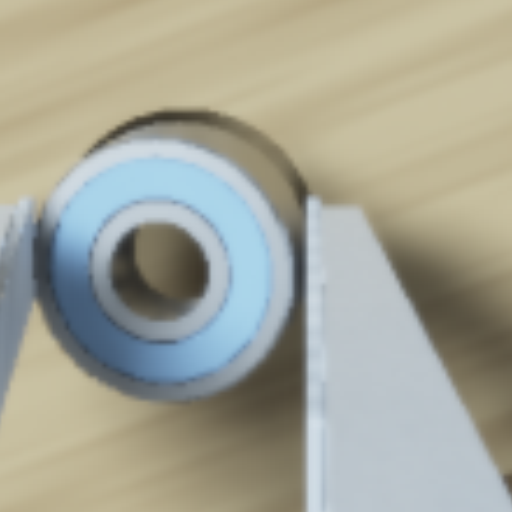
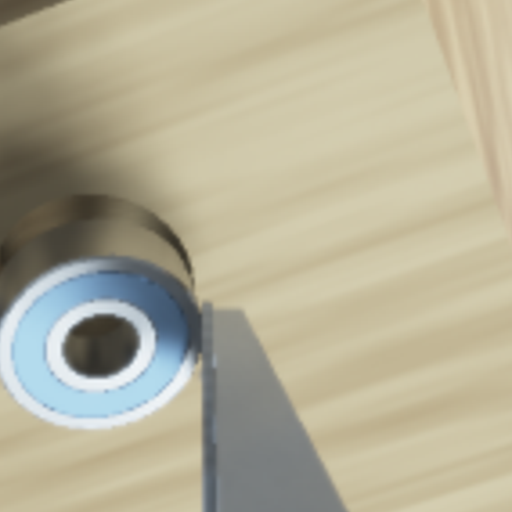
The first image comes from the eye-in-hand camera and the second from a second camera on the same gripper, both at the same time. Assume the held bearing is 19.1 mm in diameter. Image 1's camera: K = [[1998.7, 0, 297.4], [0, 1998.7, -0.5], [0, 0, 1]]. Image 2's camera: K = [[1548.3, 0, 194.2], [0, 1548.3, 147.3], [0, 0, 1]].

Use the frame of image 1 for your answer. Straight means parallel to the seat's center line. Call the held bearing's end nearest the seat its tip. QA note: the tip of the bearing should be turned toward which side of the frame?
Left
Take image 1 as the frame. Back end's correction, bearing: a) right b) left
a
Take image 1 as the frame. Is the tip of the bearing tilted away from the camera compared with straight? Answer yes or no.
yes
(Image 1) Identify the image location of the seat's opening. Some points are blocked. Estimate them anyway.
(186, 233)
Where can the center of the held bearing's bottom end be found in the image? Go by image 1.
(182, 251)
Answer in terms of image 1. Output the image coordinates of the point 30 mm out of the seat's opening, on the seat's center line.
(159, 391)
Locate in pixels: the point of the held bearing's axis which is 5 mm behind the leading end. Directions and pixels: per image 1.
(164, 266)
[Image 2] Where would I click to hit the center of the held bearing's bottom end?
(91, 306)
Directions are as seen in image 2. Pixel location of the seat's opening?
(93, 286)
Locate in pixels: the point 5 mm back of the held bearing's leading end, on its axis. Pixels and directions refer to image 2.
(98, 336)
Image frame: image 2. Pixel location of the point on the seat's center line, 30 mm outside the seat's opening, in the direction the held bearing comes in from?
(69, 463)
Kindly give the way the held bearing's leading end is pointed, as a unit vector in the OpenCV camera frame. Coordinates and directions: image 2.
[-0.18, -0.47, 0.86]
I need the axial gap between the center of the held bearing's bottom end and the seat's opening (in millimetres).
3.9
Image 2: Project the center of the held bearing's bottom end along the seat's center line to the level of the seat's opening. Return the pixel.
(94, 286)
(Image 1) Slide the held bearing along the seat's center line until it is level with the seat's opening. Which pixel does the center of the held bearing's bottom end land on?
(185, 233)
